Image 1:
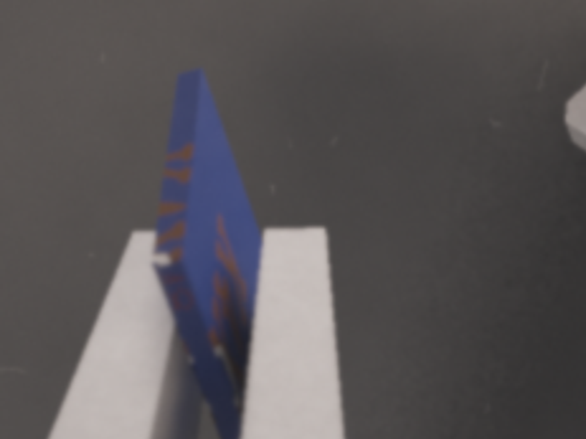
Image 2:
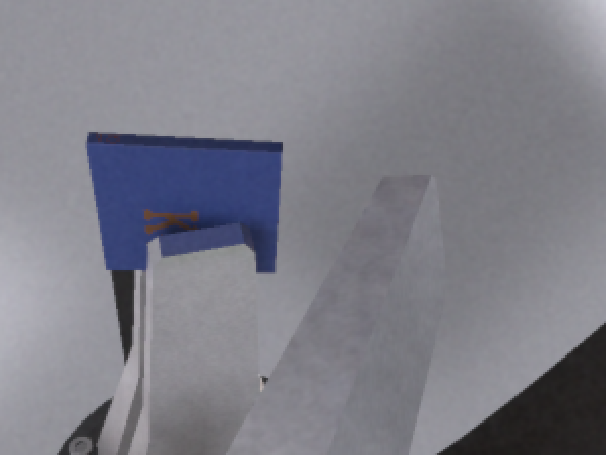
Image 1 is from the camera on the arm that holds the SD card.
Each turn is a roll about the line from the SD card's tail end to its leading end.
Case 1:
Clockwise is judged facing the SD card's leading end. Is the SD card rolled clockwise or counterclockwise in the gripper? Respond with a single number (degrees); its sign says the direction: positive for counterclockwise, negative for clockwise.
-14

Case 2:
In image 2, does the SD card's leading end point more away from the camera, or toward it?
Toward
